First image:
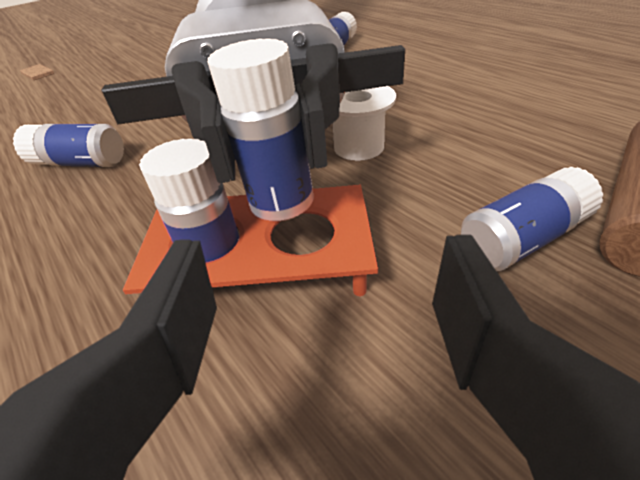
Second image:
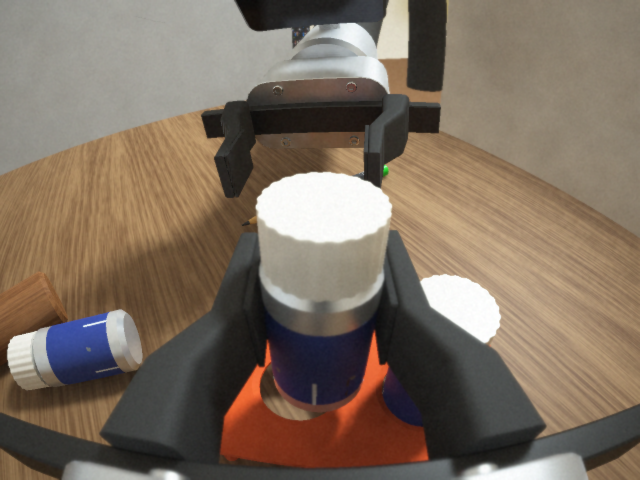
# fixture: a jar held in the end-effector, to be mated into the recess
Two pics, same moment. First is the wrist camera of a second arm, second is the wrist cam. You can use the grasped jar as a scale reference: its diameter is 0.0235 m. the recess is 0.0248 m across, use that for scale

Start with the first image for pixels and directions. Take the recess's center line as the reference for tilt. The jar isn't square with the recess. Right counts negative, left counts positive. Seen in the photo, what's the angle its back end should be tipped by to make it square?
-2°
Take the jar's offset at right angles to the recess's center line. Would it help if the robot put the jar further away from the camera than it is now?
No
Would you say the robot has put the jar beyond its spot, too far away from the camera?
Yes
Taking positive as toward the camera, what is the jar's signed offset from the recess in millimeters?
-4.5 mm
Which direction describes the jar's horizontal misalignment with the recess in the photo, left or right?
Left
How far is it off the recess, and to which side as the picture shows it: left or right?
5.6 mm to the left
